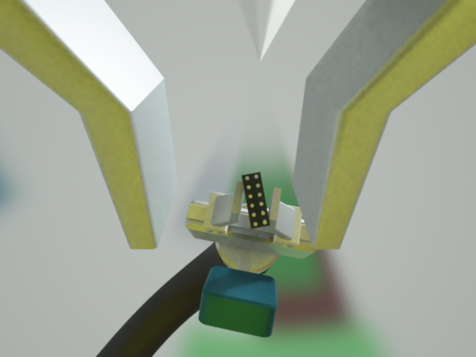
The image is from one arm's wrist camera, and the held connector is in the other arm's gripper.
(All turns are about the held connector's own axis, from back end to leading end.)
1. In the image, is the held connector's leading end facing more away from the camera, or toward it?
toward
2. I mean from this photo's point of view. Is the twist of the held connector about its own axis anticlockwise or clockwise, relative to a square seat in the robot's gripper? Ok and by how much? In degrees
anticlockwise, 20°
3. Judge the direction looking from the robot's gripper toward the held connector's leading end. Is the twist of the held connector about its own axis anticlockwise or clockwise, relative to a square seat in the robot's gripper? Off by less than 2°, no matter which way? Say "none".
clockwise
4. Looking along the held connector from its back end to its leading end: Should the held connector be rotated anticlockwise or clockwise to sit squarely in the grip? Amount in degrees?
anticlockwise, 20°
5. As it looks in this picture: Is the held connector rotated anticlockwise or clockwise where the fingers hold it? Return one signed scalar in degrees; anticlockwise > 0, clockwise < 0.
20
